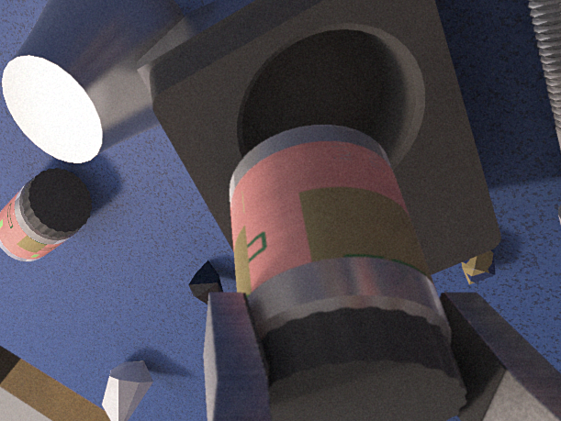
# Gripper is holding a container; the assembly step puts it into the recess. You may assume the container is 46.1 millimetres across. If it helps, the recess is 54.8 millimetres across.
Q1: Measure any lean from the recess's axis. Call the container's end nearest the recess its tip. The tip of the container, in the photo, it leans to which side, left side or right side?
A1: right
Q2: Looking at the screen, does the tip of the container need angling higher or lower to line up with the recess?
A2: Lower
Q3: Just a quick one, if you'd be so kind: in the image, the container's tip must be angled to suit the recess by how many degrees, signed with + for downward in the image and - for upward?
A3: +19°
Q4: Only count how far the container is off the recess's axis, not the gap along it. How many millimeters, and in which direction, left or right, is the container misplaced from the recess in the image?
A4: 10.1 mm, left
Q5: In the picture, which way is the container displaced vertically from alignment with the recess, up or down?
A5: Down
